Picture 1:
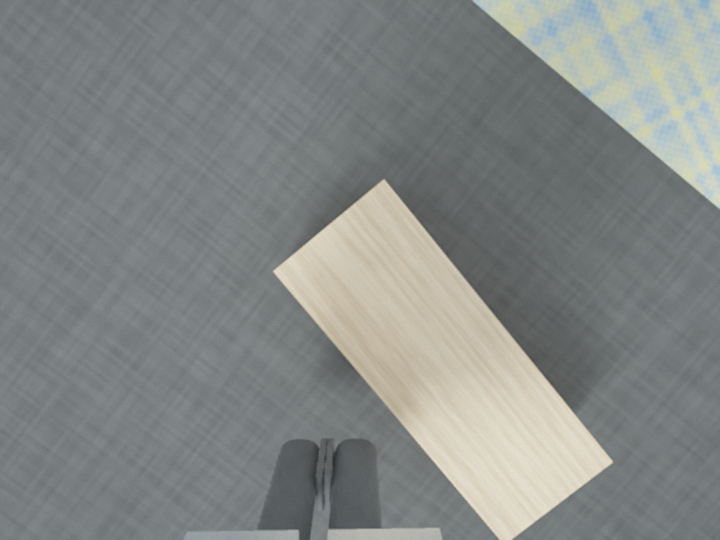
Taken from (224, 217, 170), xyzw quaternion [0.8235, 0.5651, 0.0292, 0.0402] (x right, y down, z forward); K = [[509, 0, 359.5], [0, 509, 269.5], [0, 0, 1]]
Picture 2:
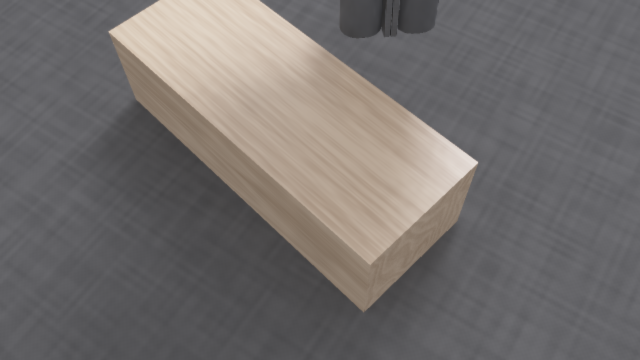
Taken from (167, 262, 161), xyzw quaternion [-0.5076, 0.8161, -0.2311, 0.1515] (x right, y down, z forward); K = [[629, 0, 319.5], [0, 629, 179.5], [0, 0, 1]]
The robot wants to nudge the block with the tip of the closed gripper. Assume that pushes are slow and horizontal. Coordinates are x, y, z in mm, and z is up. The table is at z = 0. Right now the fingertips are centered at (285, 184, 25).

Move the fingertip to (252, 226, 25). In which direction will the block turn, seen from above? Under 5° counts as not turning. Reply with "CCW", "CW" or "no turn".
CW

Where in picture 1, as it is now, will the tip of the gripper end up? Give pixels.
(423, 301)
